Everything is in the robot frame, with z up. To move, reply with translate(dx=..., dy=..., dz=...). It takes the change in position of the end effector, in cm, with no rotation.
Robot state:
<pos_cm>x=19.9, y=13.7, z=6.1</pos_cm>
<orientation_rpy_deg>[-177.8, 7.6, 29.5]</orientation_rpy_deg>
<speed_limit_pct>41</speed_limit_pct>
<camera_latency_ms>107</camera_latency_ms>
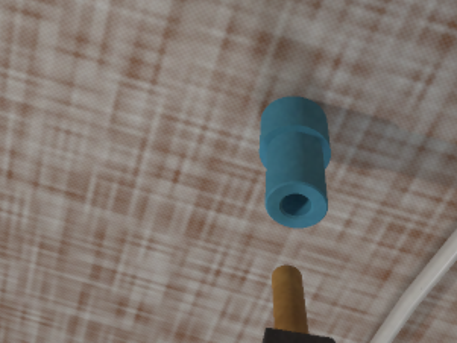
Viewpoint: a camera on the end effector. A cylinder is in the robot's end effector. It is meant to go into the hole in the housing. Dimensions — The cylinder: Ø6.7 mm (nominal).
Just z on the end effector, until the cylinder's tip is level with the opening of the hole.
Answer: translate(dx=0.0, dy=0.0, dz=-1.0)
